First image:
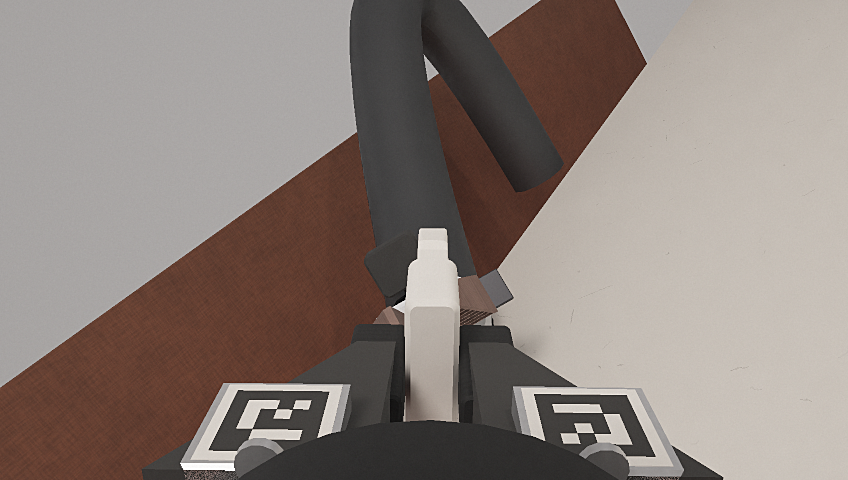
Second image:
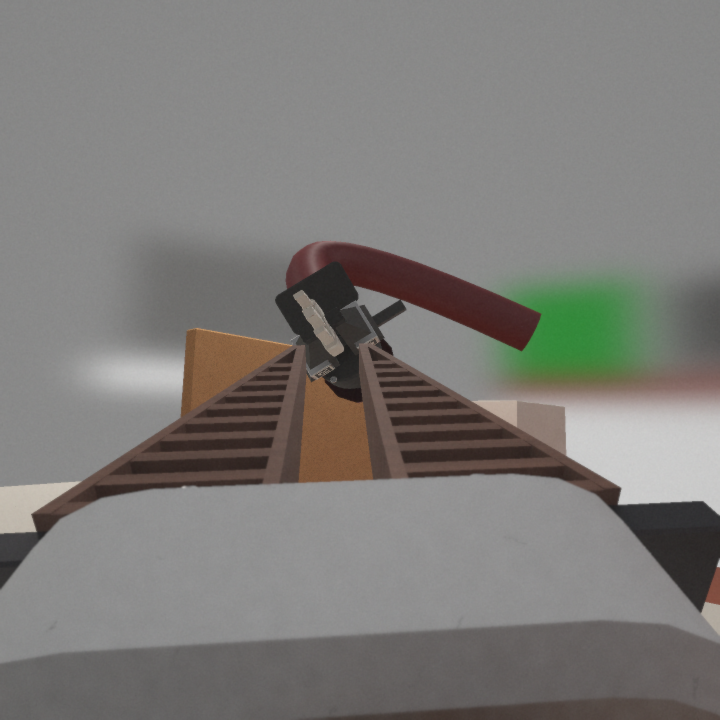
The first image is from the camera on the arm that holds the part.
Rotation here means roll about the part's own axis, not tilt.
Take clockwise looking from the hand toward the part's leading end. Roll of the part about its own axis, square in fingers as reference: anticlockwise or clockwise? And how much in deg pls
0 deg

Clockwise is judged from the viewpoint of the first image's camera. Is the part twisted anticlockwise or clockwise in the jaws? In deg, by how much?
0 deg
